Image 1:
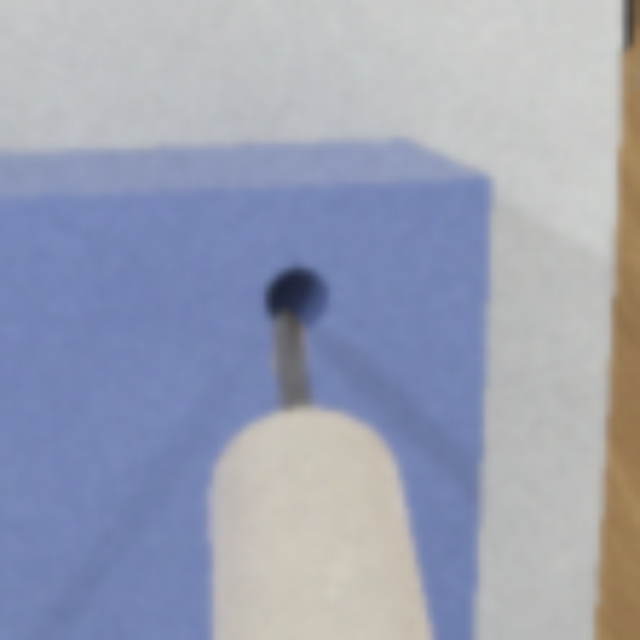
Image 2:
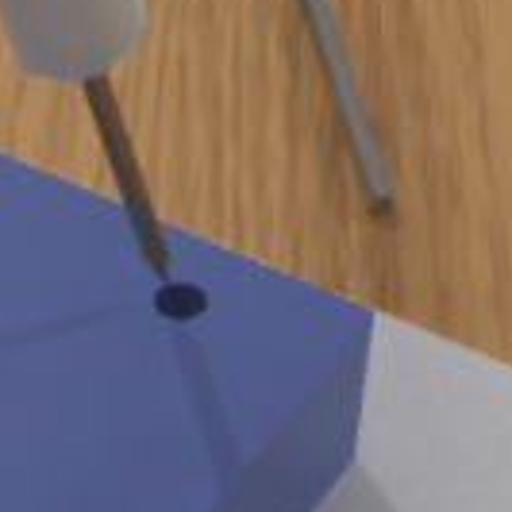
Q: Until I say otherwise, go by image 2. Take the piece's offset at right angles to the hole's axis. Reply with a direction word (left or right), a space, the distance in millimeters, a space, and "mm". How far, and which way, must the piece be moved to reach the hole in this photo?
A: right 1.3 mm
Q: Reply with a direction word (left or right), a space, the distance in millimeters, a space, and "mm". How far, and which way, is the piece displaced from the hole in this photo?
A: left 1.3 mm
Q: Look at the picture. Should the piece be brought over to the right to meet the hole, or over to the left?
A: right
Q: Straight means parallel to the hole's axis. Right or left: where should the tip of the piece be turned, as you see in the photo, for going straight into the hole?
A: left
